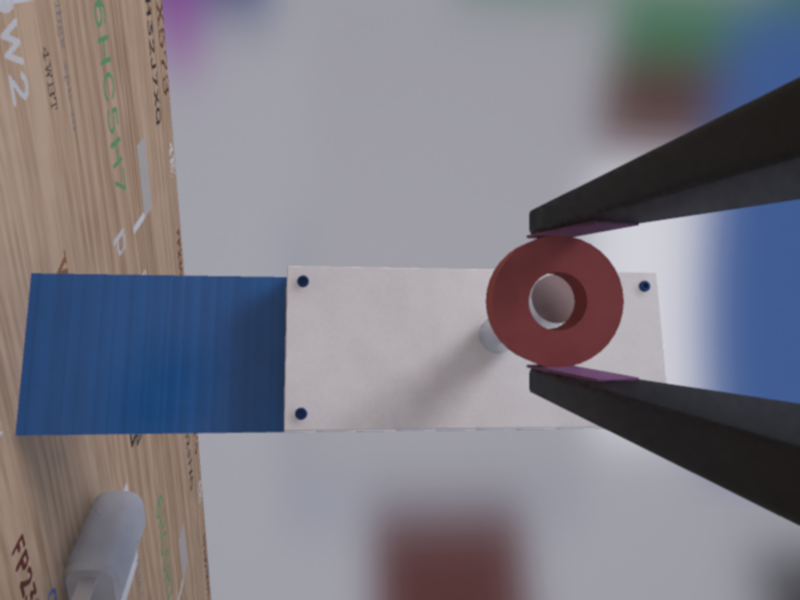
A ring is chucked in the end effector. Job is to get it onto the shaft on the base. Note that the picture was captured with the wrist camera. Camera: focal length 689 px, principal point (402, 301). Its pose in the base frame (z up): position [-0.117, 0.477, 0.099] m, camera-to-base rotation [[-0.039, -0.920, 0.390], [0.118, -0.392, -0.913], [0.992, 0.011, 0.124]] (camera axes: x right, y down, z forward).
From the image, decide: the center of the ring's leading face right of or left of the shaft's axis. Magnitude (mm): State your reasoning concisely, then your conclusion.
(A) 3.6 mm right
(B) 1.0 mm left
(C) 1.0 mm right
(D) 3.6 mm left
Leading end at (547, 301), shaft at (555, 298)
Gap along the axis ≈ 3.7 mm
Pushed straight on, it lands at (542, 304)
Its miss has a component of 13.3 px left
Scale that way ≈ 3.69 px/mm
Offset = 13.3 / 3.69 = 3.6 mm
Answer: D
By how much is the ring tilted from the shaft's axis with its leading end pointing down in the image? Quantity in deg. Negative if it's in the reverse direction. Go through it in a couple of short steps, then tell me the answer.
Leading end at (547, 301)
10 mm back along its center line: (556, 301)
If it were straight, that would be at (560, 292)
The difference has a component of 8.4 px down in the image
At about 4.04 px/mm, that's 8.4 / 4.04 = 2.1 mm
Its tail end leans asin(2.1 / 10) = 12° that way, so its leading end points up in the image
Answer: -12
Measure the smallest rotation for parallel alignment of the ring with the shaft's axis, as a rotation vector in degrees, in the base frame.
[6, 1, -12]
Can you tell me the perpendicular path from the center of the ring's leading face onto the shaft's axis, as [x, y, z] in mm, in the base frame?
[1.5, 0.3, 3.6]
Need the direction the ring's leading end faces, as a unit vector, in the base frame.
[0.39, -0.91, 0.10]
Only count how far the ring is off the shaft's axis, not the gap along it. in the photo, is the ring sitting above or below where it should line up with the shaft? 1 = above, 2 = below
2
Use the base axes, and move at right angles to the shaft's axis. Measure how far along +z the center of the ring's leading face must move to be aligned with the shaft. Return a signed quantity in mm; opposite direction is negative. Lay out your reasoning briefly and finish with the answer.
Move right ≈ 3.6 mm, along [-0.01, 0.00, 1.00]
Move down in the image ≈ -1.5 mm, along [-0.98, -0.19, -0.02]
z: 3.6 × 1.0 + -1.5 × -0.02 = 3.6 mm
Answer: 3.6
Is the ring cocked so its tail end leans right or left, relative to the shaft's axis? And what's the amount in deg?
left, 6°
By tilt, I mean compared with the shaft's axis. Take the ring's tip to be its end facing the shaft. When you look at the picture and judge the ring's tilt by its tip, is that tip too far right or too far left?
The tip is too far right.
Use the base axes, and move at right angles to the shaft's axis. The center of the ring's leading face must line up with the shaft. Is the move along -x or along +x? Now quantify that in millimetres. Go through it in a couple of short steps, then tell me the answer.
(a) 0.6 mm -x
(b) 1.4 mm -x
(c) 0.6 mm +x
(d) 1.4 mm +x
Move right ≈ 3.6 mm, along [-0.01, 0.00, 1.00]
Move down in the image ≈ -1.5 mm, along [-0.98, -0.19, -0.02]
x: 3.6 × -0.01 + -1.5 × -0.98 = 1.4 mm
Answer: d
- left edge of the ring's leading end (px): (485, 299)
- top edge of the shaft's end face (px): (554, 275)
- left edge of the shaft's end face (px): (531, 298)
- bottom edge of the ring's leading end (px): (546, 363)
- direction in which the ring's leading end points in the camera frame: [-0.02, 0.00, 1.00]
